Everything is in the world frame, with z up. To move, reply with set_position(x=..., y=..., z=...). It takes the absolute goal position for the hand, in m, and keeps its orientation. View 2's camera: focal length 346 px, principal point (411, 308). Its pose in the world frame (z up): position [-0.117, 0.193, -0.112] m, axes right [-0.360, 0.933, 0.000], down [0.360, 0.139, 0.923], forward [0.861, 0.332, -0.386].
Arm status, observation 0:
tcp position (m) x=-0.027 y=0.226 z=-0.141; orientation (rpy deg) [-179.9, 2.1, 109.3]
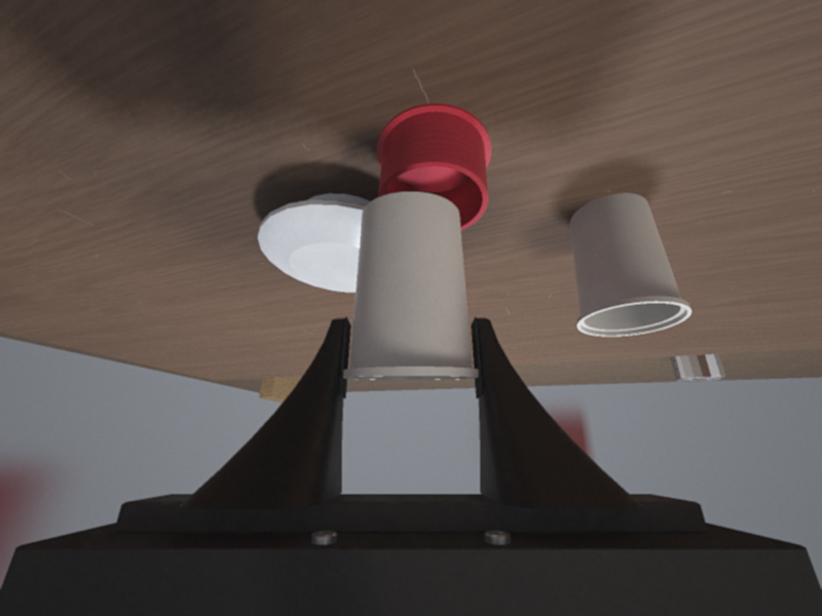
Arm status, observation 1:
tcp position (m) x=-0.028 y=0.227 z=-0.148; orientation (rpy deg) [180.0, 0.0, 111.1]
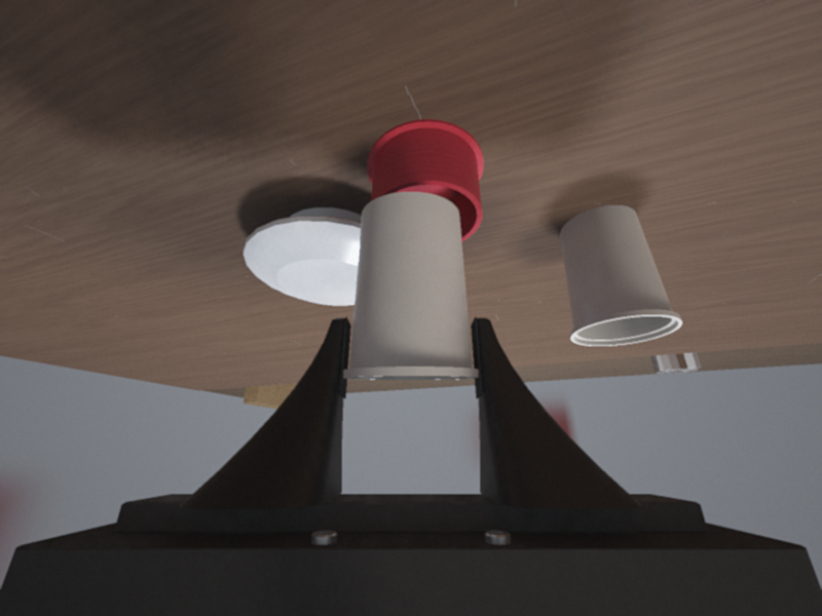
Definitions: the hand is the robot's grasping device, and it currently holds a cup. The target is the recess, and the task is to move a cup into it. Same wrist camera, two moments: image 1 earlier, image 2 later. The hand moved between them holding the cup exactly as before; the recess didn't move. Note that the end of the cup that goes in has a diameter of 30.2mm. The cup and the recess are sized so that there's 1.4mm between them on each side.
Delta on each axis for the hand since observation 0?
x=-0.001 y=0.001 z=-0.007
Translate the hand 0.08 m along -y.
set_position(x=-0.028, y=0.147, z=-0.148)
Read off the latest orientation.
[180.0, 0.0, 111.1]
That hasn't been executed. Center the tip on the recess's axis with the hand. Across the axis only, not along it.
set_position(x=-0.026, y=0.233, z=-0.148)
